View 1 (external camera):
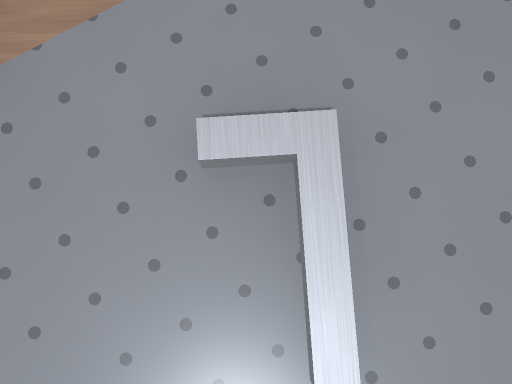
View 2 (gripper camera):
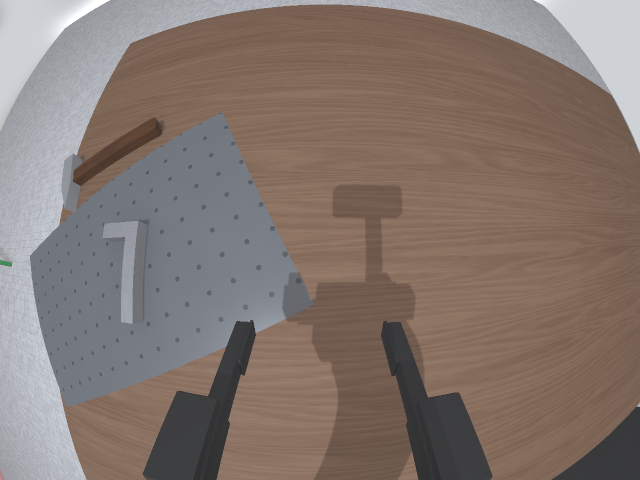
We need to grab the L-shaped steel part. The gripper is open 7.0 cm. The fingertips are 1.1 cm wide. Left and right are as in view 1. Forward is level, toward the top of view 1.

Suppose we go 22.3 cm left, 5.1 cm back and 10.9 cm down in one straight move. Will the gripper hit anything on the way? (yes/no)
yes
